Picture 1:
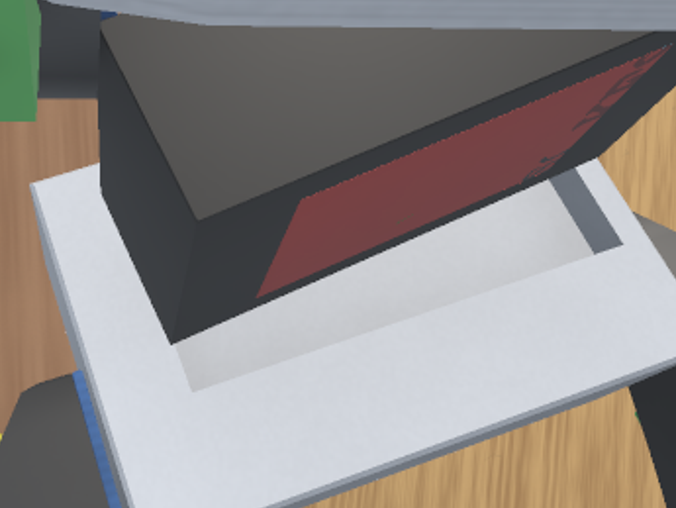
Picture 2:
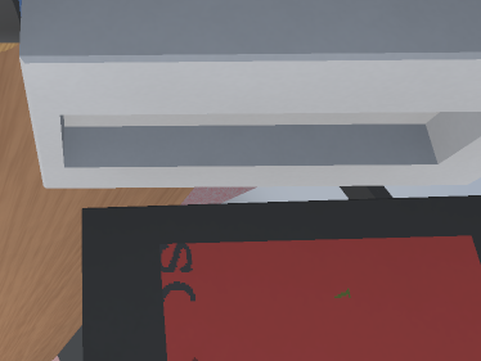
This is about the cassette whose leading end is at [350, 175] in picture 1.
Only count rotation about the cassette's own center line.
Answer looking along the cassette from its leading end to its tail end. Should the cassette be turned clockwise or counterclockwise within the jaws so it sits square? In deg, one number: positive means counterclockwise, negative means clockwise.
23.3
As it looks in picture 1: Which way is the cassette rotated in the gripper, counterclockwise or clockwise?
counterclockwise
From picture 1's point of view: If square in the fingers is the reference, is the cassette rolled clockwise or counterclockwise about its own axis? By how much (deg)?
counterclockwise, 23.3°
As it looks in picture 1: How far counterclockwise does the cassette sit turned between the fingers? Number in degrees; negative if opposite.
23.3
